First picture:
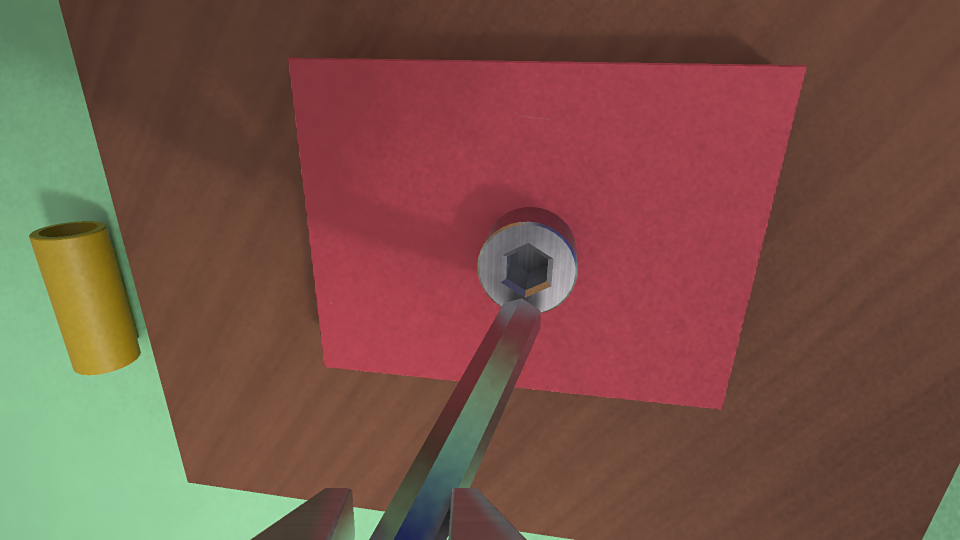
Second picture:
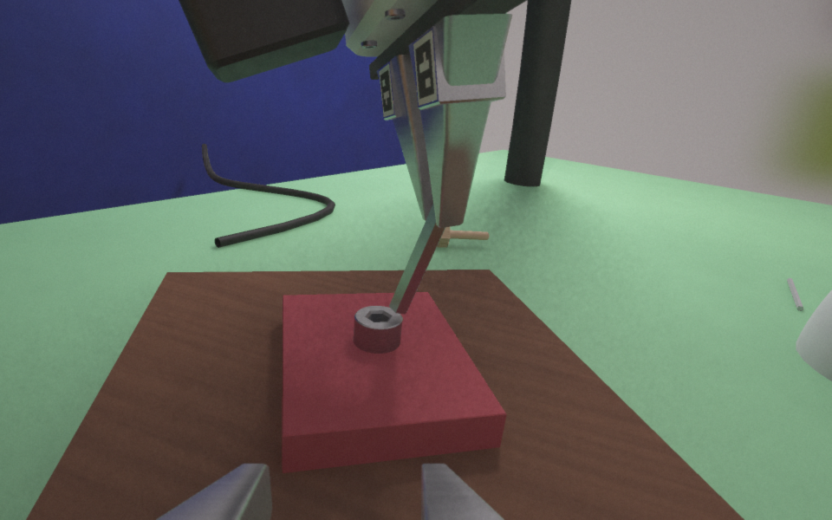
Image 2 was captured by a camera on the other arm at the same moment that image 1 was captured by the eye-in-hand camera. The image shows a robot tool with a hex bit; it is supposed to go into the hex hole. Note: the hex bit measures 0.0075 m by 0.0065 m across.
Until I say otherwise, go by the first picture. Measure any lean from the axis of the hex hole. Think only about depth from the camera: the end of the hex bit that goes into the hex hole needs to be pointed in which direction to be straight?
Away from the camera
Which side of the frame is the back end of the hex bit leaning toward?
Left
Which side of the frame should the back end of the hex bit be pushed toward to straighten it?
Right
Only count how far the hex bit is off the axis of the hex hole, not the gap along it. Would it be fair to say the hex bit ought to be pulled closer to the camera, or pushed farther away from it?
pulled
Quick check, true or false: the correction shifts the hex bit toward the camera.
True
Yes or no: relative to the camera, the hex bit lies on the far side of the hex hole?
Yes
